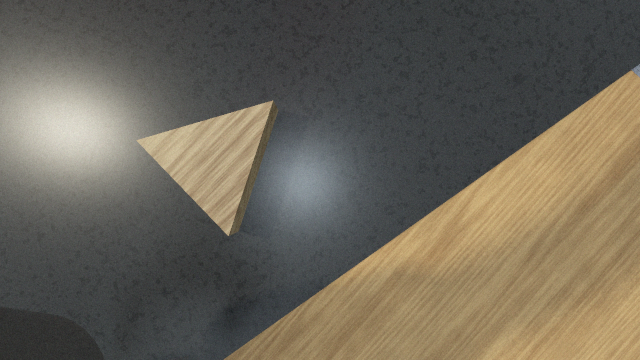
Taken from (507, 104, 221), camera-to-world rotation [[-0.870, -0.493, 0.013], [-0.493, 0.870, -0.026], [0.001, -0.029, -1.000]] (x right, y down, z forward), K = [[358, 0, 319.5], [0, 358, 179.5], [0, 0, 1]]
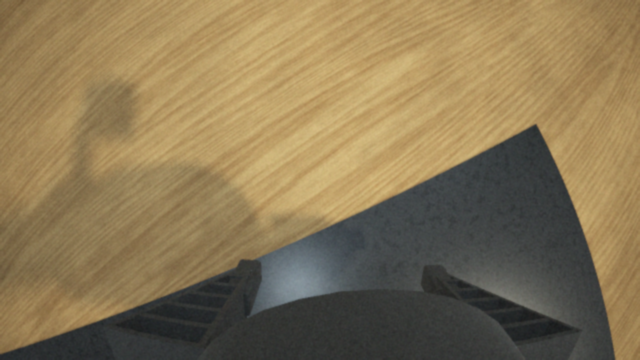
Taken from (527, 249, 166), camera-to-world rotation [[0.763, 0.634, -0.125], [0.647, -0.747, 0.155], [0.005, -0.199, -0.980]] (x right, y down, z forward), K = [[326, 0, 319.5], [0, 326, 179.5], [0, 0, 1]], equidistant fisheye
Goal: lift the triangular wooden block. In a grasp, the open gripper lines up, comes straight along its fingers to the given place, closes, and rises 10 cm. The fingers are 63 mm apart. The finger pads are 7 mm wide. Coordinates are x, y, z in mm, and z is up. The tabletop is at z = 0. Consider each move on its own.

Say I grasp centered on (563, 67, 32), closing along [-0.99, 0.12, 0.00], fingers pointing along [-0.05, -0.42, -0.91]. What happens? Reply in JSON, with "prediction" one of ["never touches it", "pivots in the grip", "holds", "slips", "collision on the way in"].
{"prediction": "never touches it"}

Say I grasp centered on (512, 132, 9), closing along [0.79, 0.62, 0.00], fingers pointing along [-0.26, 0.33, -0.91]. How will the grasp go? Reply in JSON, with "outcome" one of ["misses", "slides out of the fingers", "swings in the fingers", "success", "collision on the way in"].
{"outcome": "collision on the way in"}
